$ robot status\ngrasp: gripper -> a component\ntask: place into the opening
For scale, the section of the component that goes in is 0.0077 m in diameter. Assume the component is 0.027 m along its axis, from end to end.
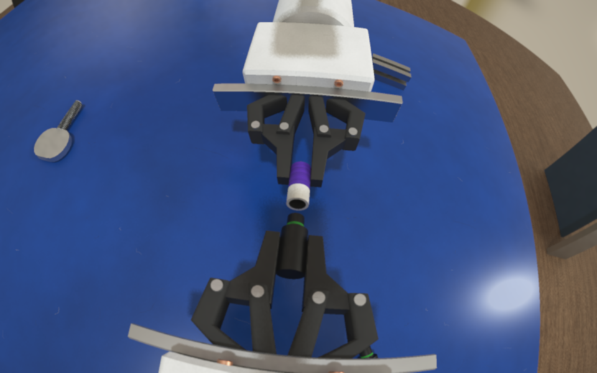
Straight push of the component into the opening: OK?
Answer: Yes. It's lined up and straight, so push it straight in.
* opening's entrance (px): (297, 204)
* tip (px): (296, 217)
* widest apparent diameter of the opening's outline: 17 px
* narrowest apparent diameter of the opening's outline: 10 px
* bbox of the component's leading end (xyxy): [287, 212, 304, 221]
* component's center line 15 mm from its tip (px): (293, 247)
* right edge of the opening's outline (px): (305, 205)
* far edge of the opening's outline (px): (296, 208)
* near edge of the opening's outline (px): (297, 199)
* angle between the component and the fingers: 0°
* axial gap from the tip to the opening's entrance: 7 mm
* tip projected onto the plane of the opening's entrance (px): (297, 204)
